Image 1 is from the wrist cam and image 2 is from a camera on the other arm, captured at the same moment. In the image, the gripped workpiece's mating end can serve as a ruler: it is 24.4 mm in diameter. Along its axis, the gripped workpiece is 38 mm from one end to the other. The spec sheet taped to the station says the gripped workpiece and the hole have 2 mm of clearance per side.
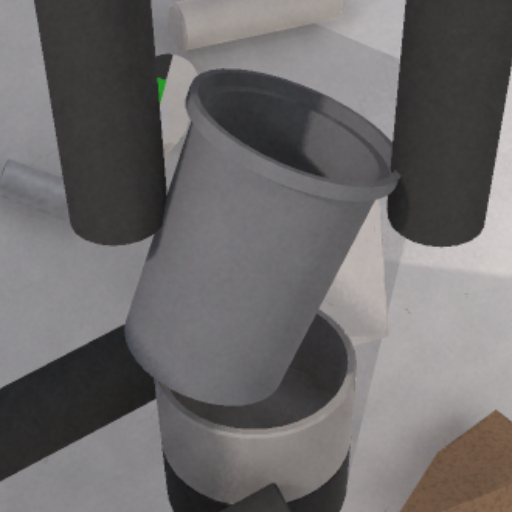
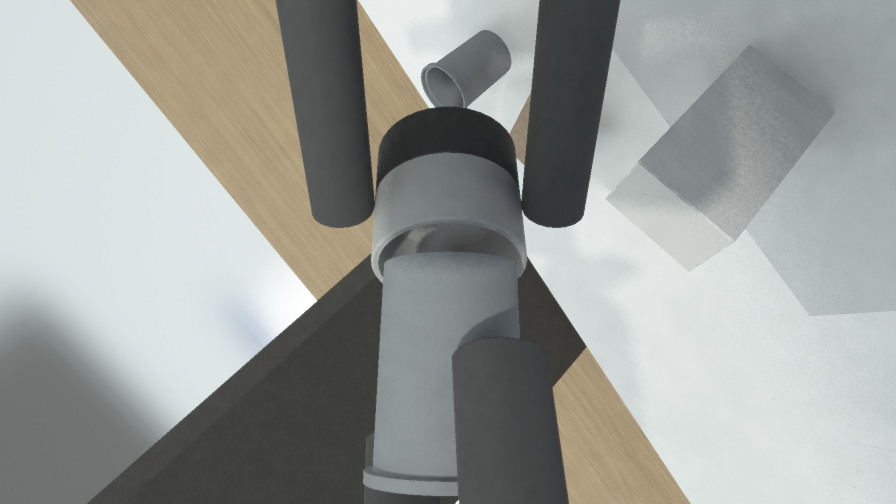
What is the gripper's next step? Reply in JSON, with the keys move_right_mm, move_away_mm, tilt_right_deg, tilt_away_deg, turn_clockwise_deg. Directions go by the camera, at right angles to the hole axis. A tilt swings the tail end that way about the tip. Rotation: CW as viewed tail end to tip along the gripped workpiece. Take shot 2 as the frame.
{"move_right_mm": -0.2, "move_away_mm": 7.8, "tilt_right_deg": 2, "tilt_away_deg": -22, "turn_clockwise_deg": 0}
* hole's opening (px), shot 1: (255, 358)
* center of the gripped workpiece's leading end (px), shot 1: (205, 347)
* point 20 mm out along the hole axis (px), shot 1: (253, 256)
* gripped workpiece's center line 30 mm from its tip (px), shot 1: (277, 174)
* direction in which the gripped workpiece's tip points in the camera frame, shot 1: [-0.35, 0.79, 0.50]
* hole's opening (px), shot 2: (449, 265)
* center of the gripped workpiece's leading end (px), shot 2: (450, 266)
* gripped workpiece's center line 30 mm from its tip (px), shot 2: (449, 435)
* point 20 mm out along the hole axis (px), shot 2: (451, 358)
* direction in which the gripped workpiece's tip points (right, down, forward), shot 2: [0.01, -0.98, 0.22]
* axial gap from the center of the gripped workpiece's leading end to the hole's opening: 5.3 mm
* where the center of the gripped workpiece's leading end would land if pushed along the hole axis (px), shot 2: (450, 243)
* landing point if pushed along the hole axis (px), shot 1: (206, 372)
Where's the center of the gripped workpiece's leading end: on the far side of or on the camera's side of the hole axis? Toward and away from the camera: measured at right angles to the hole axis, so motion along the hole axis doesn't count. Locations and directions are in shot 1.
camera's side
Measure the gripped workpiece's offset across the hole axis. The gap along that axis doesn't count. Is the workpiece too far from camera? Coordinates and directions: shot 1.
No
